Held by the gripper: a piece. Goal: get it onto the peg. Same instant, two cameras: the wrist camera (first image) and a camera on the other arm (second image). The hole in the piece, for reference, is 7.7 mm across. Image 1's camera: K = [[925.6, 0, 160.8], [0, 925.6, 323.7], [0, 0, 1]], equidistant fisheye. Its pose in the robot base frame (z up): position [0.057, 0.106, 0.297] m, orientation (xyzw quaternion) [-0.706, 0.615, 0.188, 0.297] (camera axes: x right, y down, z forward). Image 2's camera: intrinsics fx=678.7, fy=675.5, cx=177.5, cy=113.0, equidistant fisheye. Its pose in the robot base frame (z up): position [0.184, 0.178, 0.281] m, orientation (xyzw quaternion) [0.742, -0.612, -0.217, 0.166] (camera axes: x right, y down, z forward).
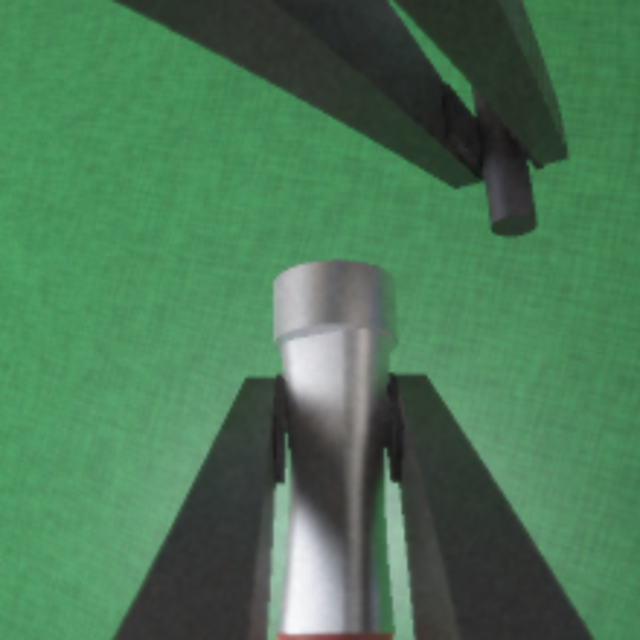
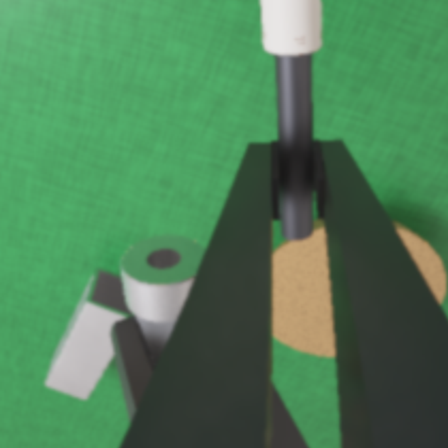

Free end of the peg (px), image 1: (514, 226)
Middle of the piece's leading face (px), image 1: (334, 283)
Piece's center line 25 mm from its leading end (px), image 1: (336, 442)
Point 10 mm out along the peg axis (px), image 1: (521, 289)
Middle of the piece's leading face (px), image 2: (163, 258)
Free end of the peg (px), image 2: (296, 231)
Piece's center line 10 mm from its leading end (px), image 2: (167, 293)
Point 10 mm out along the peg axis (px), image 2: (297, 268)
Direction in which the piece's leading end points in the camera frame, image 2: [-0.08, -0.91, -0.41]
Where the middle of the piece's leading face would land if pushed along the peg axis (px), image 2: (161, 244)
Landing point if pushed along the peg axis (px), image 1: (333, 260)
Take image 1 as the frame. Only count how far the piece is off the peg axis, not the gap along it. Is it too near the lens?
No
